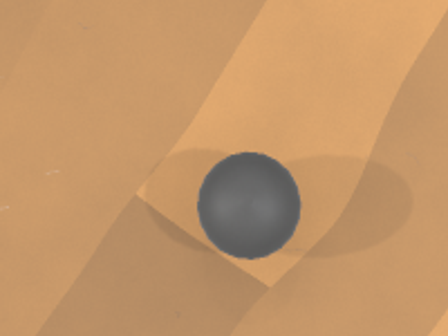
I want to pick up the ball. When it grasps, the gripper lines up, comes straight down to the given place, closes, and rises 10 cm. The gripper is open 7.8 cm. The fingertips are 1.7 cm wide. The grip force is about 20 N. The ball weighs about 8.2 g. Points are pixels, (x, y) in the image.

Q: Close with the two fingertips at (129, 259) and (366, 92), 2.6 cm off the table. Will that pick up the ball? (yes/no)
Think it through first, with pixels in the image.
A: Way in: clear.
The fingers overlap it by 0.4 cm from their tips.
They meet a corner or a slope.
That's too steep for friction to hold.
Answer: no
